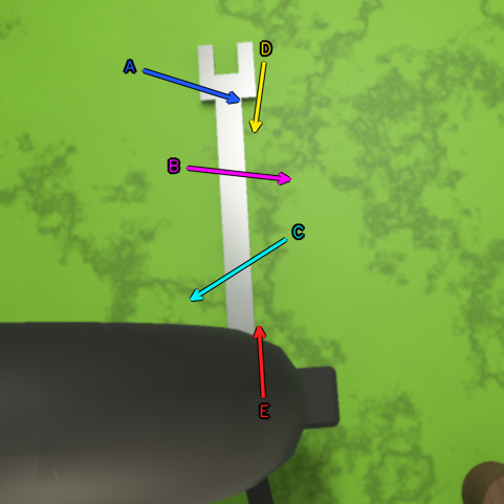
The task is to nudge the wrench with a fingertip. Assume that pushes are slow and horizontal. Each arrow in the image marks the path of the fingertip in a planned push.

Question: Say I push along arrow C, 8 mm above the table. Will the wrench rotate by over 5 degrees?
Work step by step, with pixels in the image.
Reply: The push goes from (285, 239) to (192, 298).
In the image, it goes mostly left.
The center of mass is at (233, 176).
The push's line passes below the center of mass.
Pushing left, below the center of mass, turns it clockwise.
Answer: Yes
